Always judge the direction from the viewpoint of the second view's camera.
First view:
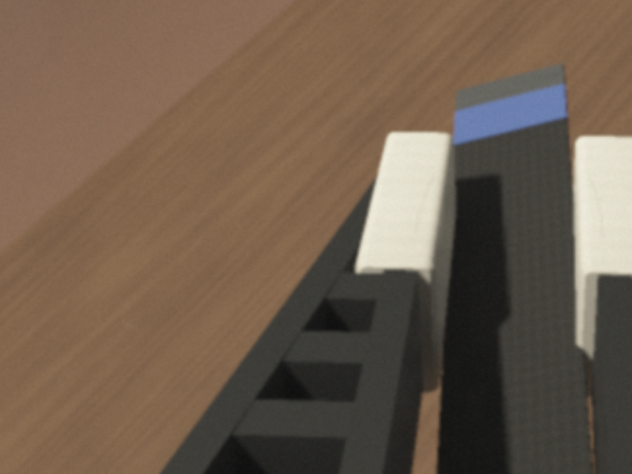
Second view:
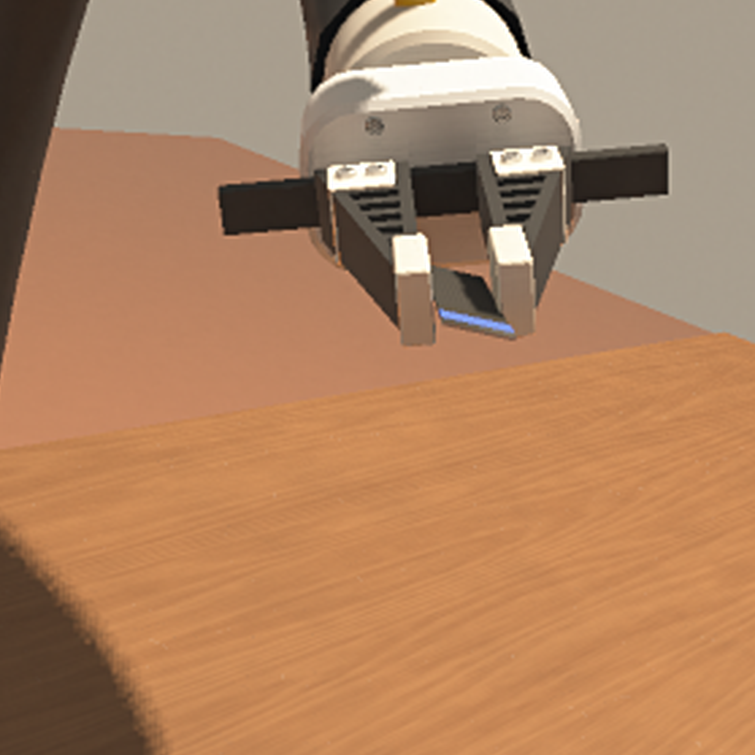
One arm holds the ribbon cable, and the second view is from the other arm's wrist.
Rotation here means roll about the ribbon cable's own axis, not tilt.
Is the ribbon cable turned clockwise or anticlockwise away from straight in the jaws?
Clockwise

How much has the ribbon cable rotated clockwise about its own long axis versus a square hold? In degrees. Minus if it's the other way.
19
